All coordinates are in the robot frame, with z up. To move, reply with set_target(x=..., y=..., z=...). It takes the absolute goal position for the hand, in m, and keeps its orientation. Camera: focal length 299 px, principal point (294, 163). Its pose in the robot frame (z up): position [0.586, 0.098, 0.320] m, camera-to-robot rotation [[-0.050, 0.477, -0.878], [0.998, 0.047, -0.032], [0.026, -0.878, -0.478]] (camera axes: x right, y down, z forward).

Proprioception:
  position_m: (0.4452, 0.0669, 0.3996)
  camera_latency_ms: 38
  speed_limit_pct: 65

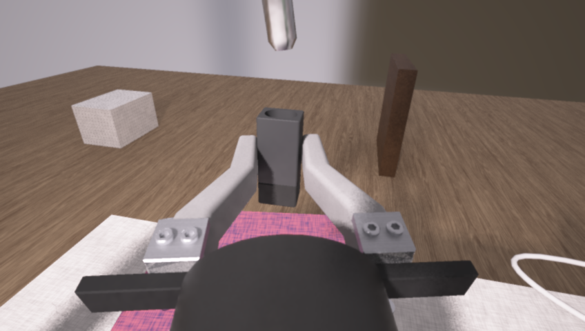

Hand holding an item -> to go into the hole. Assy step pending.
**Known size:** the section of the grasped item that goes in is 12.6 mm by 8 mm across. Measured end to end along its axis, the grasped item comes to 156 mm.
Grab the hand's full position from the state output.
(0.4452, 0.0669, 0.3996)
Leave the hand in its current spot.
set_target(x=0.4452, y=0.0669, z=0.3996)
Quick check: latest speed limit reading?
65%
